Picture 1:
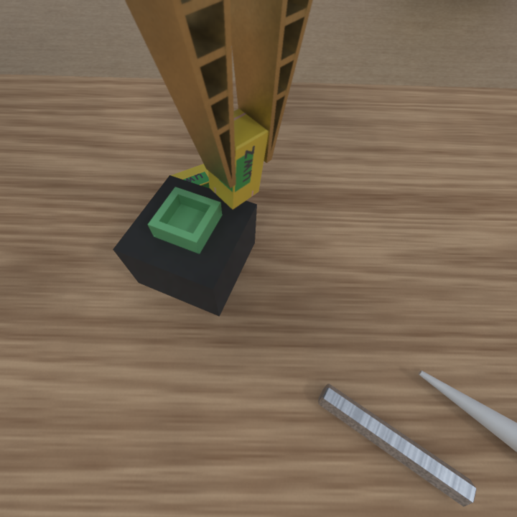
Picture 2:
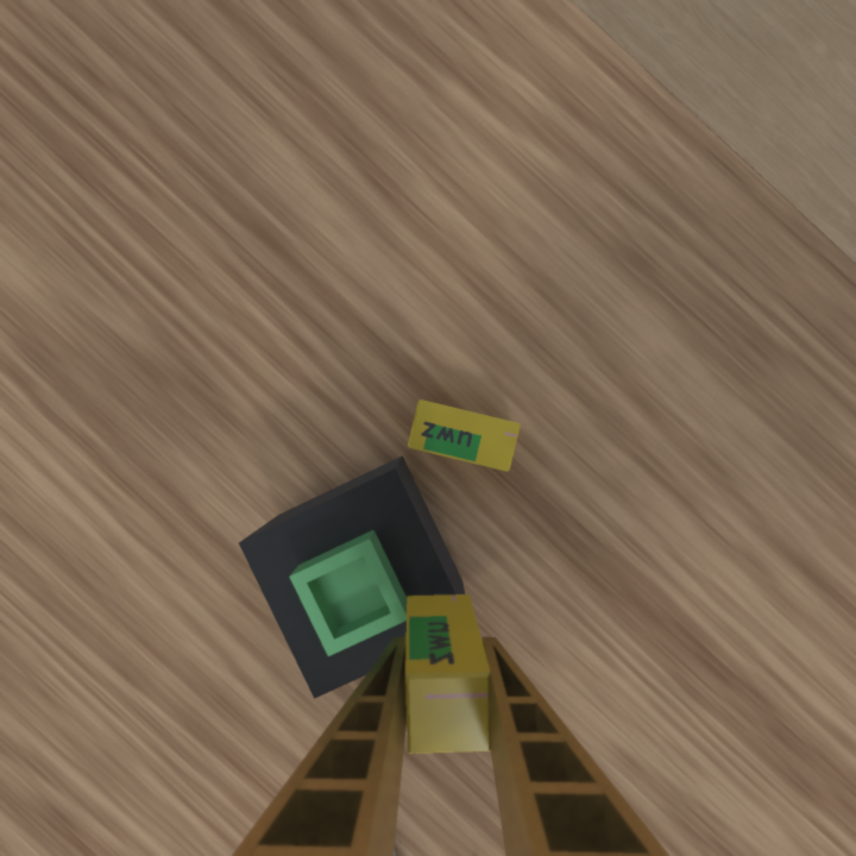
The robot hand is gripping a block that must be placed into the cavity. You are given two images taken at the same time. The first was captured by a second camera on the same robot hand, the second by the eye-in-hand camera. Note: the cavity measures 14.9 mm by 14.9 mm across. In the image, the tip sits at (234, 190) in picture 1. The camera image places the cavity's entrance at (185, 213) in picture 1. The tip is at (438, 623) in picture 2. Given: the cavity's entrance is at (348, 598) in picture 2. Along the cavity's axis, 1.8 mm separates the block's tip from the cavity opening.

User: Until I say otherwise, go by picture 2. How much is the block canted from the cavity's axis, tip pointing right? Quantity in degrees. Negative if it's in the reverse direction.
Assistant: -2.7

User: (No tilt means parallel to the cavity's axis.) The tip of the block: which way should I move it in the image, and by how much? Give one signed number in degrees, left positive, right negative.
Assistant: -2.7°

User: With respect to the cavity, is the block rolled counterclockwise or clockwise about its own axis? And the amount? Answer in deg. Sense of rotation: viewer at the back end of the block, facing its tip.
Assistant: Clockwise, 24.3°

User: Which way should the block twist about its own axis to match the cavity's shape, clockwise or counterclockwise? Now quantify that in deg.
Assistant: Counterclockwise, 24.3°

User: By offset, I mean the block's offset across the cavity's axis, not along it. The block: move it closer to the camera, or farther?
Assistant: Closer

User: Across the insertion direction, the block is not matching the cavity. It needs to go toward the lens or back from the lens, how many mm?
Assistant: Toward the lens, 1.3 mm.

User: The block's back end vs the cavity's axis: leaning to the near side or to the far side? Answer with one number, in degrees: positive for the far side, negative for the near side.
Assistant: 3.0

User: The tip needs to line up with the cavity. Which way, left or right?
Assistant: Left

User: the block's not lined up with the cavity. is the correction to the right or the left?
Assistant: to the left

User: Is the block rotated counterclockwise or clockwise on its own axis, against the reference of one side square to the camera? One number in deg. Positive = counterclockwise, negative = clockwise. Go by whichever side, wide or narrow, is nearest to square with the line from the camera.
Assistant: -5.0
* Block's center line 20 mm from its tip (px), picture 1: (236, 152)
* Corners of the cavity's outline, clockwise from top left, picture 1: (178, 194), (210, 205), (193, 233), (158, 221)
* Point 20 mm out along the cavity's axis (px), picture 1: (174, 175)
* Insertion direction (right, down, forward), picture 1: [-0.02, 0.50, 0.87]
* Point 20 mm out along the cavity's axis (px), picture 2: (331, 639)
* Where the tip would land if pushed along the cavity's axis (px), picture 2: (438, 620)
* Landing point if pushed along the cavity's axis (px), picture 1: (234, 193)
